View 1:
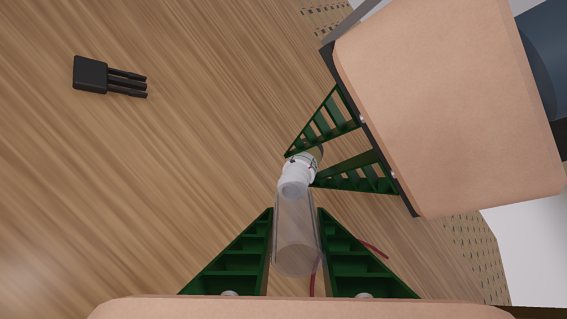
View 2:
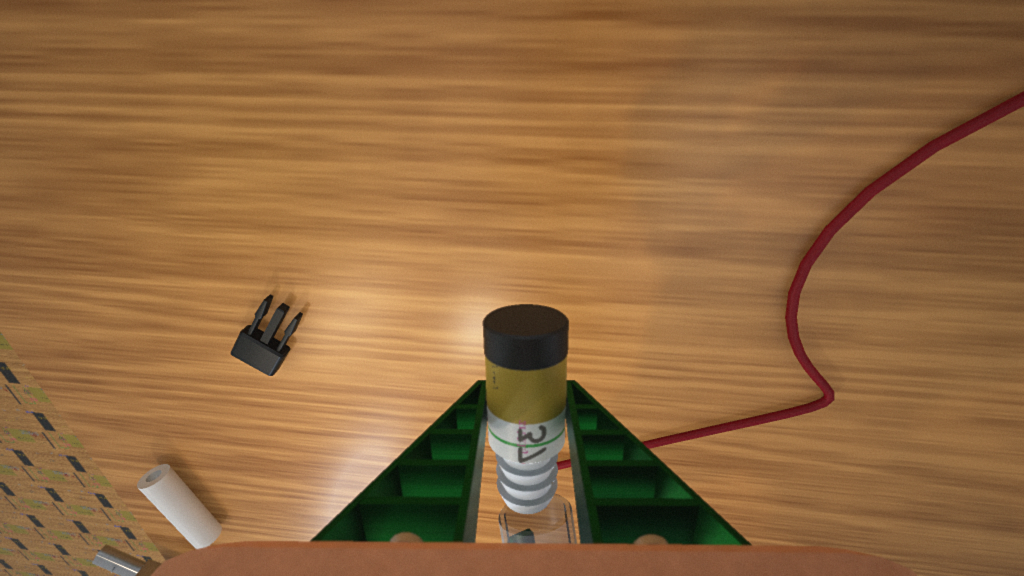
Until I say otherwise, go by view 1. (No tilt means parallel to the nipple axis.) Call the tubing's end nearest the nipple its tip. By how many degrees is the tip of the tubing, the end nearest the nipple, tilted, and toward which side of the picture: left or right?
15.6° to the left
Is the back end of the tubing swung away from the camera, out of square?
No
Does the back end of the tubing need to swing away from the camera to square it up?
Yes
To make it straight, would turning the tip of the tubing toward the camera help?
Yes
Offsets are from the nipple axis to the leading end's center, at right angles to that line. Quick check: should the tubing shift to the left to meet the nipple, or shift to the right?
It should shift to the left.
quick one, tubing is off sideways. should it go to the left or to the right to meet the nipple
to the left
